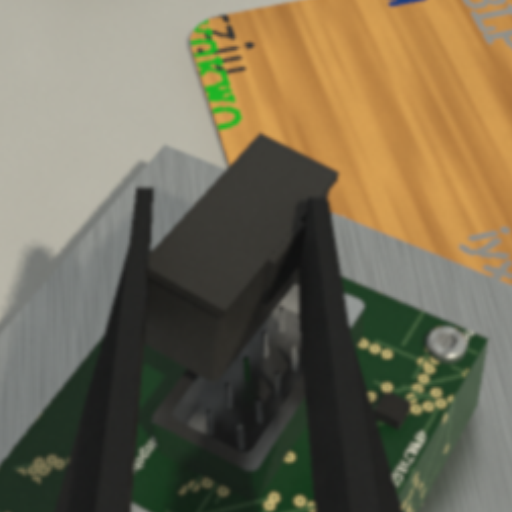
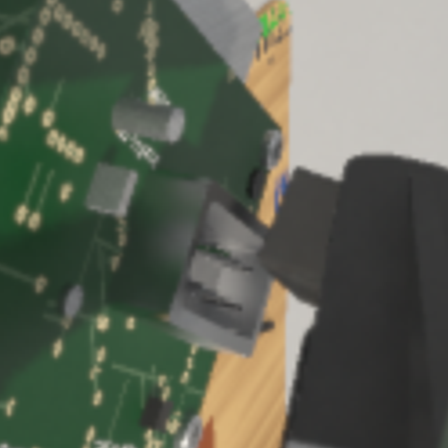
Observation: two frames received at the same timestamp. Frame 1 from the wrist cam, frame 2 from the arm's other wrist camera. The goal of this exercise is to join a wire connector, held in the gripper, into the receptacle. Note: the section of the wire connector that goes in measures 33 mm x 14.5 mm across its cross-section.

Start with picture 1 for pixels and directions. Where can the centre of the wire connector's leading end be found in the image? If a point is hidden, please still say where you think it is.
[231, 297]
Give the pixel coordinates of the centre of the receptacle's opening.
[261, 359]
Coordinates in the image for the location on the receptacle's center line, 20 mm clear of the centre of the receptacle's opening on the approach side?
[257, 284]
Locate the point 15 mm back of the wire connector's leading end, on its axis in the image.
[240, 238]
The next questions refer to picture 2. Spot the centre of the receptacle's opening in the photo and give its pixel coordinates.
[233, 276]
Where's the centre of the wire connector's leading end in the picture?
[296, 237]
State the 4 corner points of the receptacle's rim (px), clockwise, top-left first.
[211, 198], [277, 251], [251, 342], [179, 306]
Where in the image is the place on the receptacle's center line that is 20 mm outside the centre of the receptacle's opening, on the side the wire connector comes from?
[363, 305]
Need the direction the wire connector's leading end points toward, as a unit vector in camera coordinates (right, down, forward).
[-0.93, -0.30, 0.22]
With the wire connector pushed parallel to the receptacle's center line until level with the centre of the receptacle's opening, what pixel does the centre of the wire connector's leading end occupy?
[258, 229]
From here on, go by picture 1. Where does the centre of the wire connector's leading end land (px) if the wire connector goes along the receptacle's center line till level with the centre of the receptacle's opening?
[233, 319]
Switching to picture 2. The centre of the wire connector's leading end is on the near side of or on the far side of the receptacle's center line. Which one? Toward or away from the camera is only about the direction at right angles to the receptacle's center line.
far side
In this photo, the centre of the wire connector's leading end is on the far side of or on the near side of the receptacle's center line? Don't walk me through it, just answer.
far side
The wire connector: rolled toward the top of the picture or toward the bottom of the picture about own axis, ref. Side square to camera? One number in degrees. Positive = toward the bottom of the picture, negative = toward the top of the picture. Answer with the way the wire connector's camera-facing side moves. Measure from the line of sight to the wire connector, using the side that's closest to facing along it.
-8.5
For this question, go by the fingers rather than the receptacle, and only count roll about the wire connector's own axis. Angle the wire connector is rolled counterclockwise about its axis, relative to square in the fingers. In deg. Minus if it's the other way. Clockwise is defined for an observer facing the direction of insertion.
-31.4
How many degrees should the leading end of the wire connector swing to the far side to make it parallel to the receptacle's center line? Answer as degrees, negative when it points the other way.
3.1
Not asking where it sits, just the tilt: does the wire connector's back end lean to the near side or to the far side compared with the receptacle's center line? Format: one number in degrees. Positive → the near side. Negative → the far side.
-3.1
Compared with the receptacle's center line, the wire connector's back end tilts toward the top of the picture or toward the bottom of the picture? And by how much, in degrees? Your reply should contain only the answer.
7.2 deg down
